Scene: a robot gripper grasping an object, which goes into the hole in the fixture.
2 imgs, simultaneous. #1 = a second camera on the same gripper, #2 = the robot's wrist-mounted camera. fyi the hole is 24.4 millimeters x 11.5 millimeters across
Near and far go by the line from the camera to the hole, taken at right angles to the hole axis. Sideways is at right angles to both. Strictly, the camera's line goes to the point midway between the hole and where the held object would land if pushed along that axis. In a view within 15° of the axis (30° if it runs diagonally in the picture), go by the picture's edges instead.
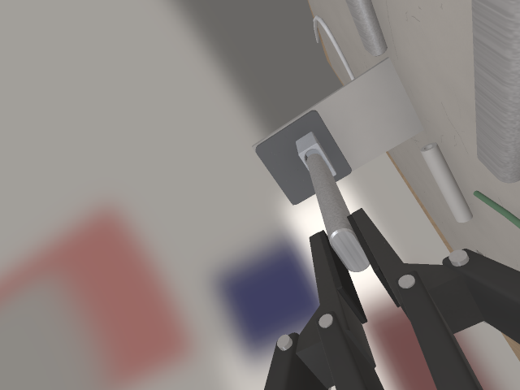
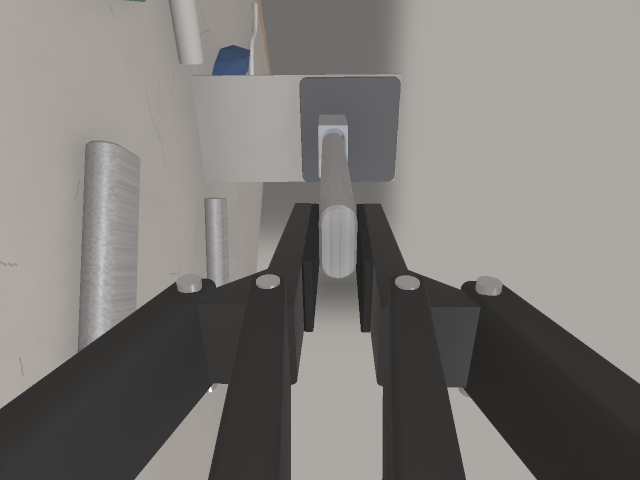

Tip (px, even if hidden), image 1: [319, 167]
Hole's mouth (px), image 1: [317, 164]
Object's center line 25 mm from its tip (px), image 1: [324, 181]
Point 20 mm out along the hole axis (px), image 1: [321, 174]
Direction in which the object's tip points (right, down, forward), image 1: [0.03, -0.41, 0.91]
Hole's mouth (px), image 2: [333, 152]
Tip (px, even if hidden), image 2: [333, 155]
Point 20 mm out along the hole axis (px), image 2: [333, 162]
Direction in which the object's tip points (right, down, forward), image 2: [0.01, -0.44, 0.90]
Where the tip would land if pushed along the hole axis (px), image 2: [332, 152]
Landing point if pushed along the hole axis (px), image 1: [318, 164]
